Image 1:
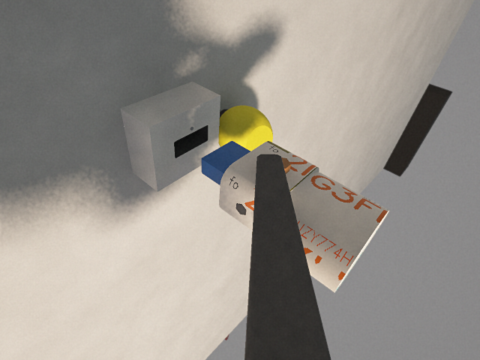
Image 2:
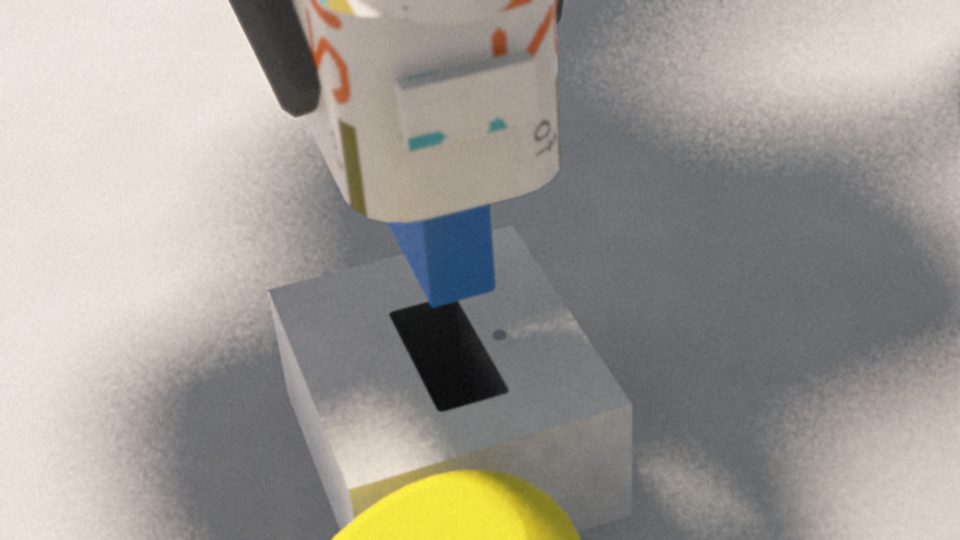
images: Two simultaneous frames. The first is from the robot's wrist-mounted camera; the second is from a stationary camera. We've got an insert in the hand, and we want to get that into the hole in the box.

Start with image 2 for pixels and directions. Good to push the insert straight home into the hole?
Yes. It's lined up and straight, so push it straight in.

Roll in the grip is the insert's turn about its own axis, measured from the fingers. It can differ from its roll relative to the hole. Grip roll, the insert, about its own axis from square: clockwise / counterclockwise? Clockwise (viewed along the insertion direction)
clockwise

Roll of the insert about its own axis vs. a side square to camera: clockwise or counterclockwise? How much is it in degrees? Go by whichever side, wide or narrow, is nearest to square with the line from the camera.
counterclockwise, 15°

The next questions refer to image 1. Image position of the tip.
(216, 155)

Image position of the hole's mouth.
(192, 141)

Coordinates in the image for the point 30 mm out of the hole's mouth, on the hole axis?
(234, 167)

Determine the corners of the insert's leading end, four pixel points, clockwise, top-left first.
(201, 158), (231, 140), (229, 153), (201, 171)

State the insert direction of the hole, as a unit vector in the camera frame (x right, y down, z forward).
[-0.76, -0.49, 0.44]

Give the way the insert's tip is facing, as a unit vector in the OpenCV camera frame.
[-0.76, -0.49, 0.44]

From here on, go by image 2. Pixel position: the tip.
(437, 254)

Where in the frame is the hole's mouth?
(446, 350)

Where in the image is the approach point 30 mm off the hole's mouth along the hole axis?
(429, 177)

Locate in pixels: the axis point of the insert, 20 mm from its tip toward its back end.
(425, 130)

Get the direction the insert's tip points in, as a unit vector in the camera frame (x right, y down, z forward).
[0.06, 0.79, 0.61]

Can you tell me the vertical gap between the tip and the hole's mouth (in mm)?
17.6 mm

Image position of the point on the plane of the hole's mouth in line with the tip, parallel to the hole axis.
(447, 352)

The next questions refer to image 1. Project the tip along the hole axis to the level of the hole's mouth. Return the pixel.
(192, 141)

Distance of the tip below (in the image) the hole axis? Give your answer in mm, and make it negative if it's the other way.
-0.3

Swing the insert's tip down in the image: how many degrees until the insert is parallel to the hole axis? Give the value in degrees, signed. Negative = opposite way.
0
